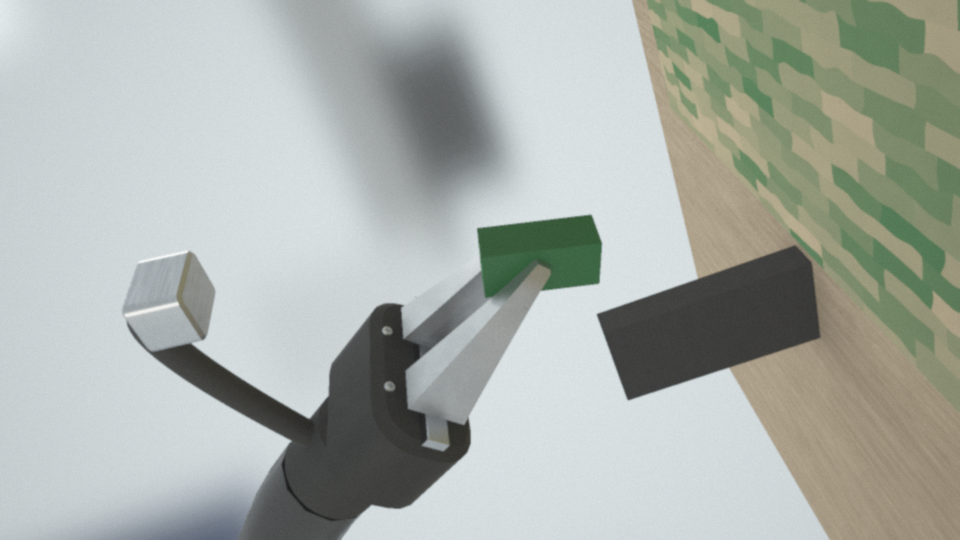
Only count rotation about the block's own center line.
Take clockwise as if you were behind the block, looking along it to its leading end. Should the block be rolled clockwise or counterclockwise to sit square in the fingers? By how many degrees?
clockwise, 2°
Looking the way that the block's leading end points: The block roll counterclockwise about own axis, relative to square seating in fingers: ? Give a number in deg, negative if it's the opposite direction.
2
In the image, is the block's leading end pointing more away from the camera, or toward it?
toward
